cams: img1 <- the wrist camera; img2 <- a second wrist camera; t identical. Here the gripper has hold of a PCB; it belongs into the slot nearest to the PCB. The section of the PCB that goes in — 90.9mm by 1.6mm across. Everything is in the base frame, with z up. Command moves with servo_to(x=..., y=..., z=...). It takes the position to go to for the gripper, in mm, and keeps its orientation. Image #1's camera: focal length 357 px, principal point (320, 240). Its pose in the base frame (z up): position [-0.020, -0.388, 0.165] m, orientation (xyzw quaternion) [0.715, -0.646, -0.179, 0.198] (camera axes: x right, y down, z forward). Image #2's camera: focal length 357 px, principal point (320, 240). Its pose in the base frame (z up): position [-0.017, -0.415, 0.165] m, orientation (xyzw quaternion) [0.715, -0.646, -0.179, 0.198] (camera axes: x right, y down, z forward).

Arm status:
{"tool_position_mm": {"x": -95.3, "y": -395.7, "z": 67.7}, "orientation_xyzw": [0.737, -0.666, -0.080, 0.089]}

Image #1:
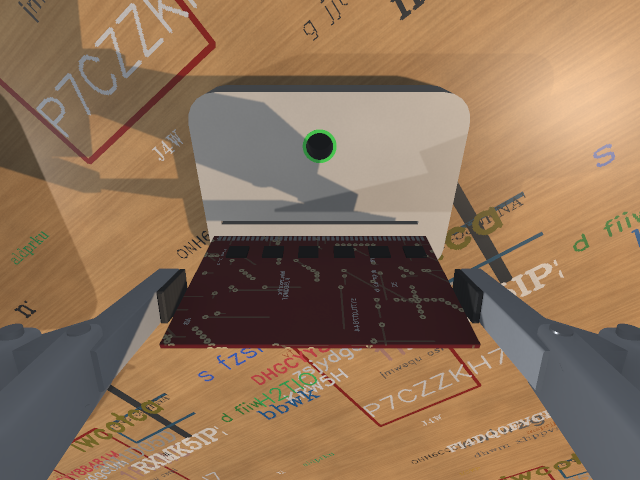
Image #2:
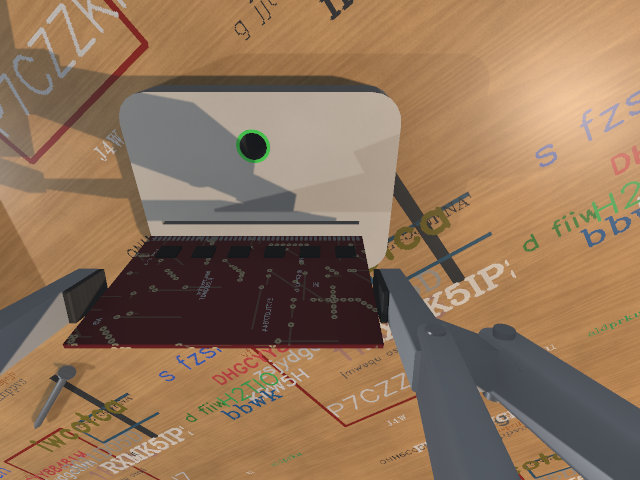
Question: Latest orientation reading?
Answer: [0.737, -0.666, -0.080, 0.089]
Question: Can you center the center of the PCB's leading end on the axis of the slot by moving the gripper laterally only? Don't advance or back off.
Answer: servo_to(x=-95.3, y=-395.6, z=67.7)
